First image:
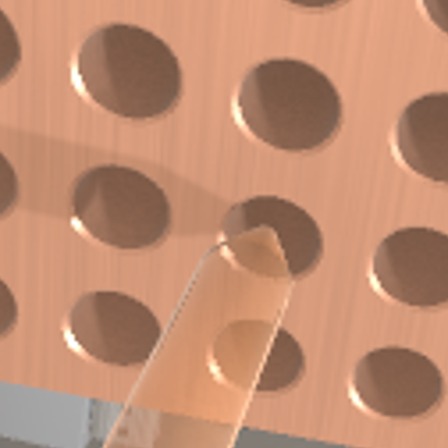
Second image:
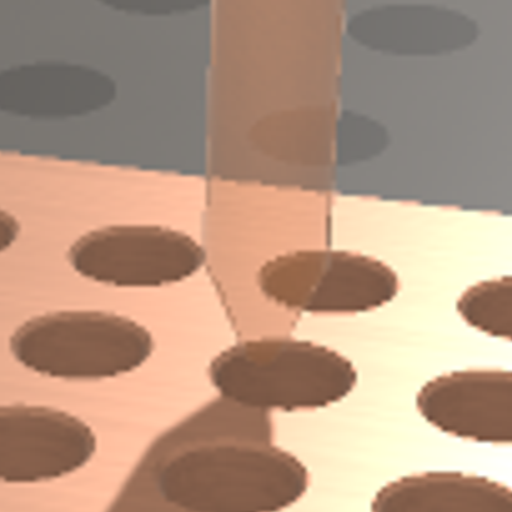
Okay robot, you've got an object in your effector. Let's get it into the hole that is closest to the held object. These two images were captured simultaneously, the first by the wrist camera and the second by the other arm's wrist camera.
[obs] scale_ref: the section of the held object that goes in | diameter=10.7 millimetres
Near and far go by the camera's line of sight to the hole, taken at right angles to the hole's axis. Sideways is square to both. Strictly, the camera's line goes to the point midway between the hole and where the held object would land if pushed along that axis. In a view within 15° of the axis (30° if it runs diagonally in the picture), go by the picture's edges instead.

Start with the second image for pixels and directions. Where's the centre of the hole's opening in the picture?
[282, 373]
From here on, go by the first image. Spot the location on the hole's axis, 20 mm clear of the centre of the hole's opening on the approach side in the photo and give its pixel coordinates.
[228, 338]
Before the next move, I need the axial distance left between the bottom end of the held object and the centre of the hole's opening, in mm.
2 mm
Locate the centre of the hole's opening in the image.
[271, 241]
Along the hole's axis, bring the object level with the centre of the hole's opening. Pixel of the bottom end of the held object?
[268, 227]
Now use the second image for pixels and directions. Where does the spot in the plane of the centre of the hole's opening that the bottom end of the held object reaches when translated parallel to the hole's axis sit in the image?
[260, 373]
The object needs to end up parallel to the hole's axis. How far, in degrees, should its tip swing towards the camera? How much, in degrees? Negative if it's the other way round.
0
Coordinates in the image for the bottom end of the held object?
[261, 356]
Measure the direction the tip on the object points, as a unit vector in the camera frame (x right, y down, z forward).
[0.06, 0.87, 0.49]
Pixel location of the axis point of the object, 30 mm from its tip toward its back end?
[275, 42]
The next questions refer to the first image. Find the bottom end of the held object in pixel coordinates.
[265, 235]
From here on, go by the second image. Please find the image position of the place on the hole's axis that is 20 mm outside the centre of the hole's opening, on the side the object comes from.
[292, 169]
